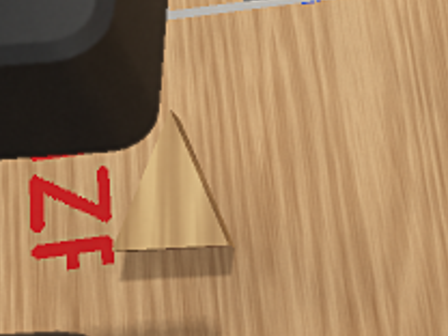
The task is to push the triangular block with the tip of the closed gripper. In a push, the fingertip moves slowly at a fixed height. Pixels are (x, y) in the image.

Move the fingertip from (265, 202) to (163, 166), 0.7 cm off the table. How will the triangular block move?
It slides, and turns counterclockwise by about 35° (seen from above).
